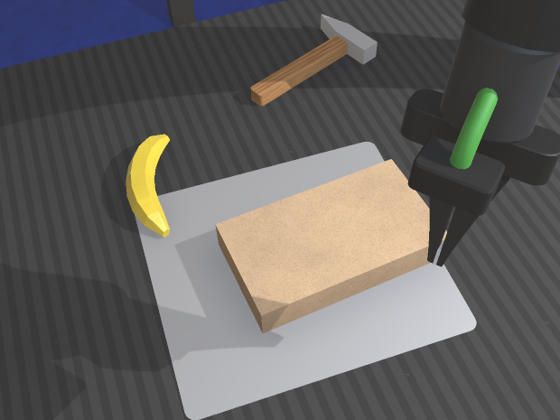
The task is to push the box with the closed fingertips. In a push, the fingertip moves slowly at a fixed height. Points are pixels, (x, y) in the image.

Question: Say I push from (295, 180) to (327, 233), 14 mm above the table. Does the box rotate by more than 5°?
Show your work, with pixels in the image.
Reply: In the image, it goes mostly down.
The center of mass is at (331, 240).
The push's line passes through the center of mass.
Pushing down, through the center of mass, slides it with almost no turn.
Answer: No.
